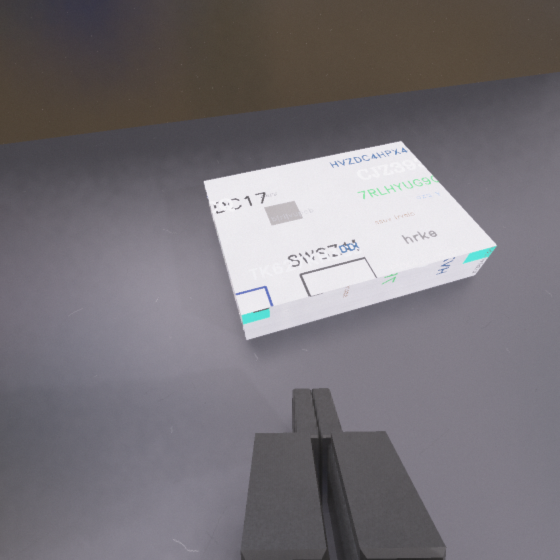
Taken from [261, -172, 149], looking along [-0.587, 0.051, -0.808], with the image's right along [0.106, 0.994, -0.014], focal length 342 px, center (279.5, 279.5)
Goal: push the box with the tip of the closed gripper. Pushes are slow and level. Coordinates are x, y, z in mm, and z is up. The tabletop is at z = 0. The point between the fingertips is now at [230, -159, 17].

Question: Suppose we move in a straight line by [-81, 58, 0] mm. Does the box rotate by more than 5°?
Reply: Yes

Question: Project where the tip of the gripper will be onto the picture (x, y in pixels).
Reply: [398, 241]

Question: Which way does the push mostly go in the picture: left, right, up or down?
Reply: up

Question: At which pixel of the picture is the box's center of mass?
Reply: [334, 226]

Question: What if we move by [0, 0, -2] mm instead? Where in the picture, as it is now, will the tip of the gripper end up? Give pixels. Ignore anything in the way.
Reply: [310, 420]

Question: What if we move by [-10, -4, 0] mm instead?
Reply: [297, 392]

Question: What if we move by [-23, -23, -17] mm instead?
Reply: [249, 381]
